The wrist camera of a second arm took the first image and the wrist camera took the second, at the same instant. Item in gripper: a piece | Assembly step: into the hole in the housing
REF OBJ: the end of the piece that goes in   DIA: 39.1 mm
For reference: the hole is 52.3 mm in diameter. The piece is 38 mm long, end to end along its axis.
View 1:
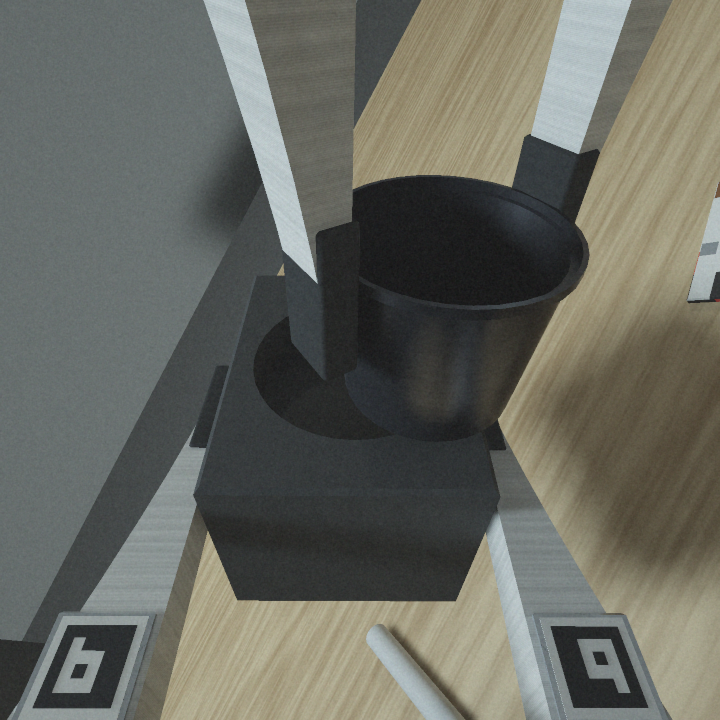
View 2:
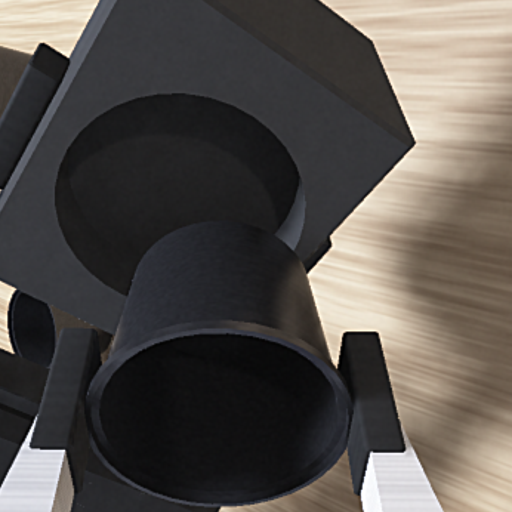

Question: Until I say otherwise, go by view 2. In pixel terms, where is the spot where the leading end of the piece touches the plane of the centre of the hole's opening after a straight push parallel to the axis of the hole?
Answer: (221, 282)
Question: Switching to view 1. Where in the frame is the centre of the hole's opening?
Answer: (354, 359)
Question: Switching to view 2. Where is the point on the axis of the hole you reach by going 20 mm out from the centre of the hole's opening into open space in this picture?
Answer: (175, 270)
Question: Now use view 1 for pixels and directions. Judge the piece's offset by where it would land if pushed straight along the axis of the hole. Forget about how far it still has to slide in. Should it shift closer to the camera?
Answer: No
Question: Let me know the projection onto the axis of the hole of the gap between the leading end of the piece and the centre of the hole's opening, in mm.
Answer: 4.7 mm
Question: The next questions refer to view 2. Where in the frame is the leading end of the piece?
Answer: (221, 295)
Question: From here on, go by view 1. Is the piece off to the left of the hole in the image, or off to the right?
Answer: It's off to the right.
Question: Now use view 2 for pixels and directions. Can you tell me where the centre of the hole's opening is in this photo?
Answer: (180, 213)
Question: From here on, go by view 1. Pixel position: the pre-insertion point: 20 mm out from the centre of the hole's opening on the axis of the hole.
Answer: (355, 296)
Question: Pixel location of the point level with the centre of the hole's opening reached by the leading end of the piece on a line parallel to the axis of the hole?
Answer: (424, 388)
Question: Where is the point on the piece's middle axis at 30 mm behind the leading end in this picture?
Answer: (444, 268)
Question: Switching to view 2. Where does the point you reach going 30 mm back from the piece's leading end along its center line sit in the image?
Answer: (219, 394)
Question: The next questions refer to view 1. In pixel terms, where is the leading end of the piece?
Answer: (426, 375)
